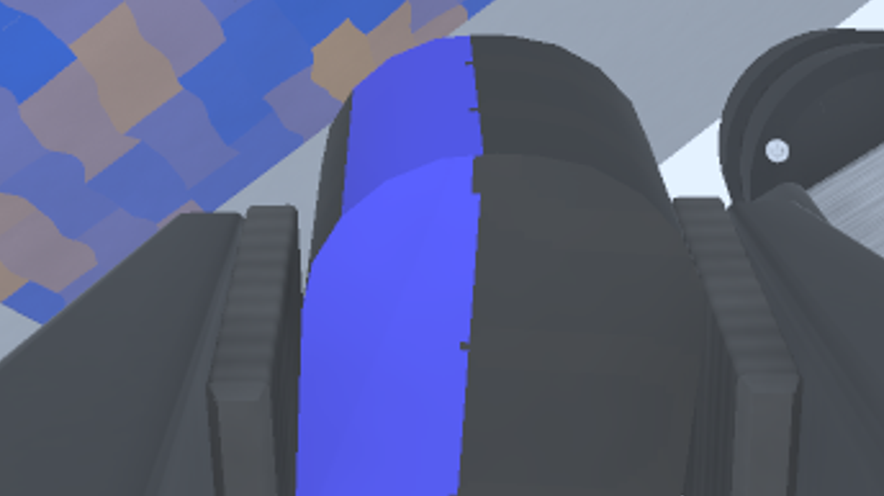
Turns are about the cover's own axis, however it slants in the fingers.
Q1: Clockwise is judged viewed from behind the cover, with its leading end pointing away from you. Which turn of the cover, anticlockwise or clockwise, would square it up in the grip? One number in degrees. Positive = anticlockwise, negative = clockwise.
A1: 5
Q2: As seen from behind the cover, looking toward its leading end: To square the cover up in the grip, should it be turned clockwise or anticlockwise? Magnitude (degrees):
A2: Anticlockwise, 5°
